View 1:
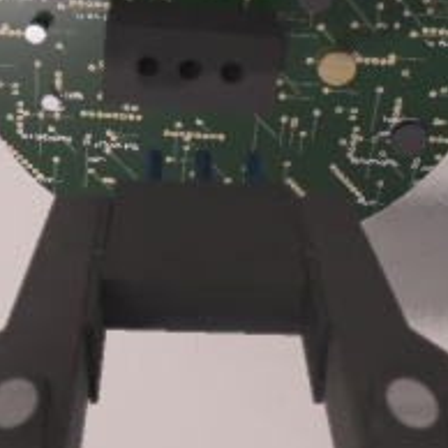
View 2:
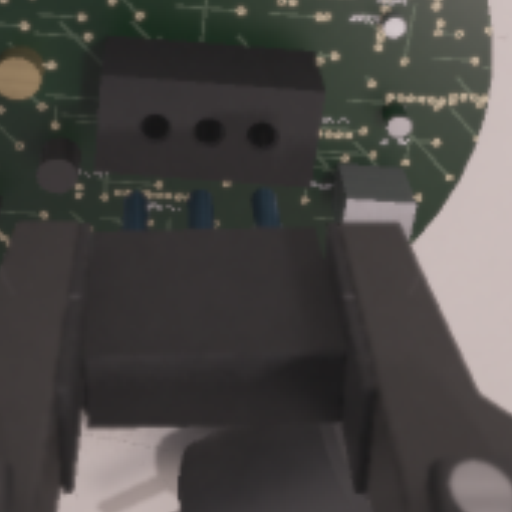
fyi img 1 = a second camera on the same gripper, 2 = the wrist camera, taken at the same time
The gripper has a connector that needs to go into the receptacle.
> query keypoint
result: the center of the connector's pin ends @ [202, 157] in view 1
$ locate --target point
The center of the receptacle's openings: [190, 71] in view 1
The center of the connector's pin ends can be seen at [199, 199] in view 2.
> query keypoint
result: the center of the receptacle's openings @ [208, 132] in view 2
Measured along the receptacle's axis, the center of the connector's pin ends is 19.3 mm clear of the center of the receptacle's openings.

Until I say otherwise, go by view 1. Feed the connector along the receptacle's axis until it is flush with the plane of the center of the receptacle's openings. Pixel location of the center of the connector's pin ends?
[199, 90]
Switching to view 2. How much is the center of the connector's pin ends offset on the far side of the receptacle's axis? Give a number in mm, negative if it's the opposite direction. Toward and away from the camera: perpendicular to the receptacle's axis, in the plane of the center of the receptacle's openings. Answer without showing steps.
-4.2
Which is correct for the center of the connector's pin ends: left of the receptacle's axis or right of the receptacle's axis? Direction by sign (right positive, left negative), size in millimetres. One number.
-1.5
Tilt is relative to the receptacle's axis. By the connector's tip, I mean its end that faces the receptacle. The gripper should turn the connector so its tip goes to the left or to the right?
So the tip goes to the right.
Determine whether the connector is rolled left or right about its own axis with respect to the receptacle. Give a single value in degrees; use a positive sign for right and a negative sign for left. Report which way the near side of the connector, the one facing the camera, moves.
-5.0
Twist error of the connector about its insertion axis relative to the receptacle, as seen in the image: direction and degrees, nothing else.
counterclockwise 5.0°
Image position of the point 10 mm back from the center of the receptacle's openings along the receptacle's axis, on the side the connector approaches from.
[210, 177]
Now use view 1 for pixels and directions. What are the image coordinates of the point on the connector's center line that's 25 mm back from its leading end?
[202, 292]
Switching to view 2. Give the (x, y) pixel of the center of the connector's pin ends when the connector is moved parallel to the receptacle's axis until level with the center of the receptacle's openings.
[197, 108]
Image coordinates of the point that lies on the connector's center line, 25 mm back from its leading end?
[213, 372]
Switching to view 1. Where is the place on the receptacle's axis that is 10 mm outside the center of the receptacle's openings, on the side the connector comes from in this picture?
[191, 102]
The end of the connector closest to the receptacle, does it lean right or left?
It leans right.
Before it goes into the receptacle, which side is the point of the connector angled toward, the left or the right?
It's angled toward the right.
